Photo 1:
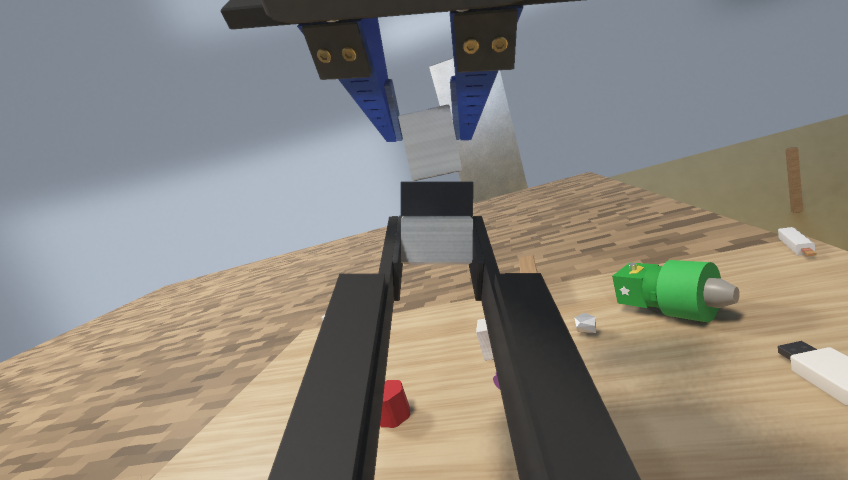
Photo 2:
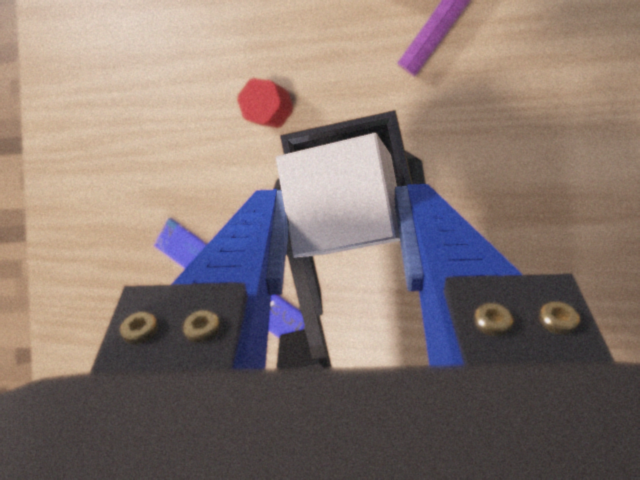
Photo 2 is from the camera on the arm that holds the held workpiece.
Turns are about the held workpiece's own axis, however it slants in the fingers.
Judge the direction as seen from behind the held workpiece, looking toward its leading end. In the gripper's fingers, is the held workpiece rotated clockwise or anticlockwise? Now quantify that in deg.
9° anticlockwise
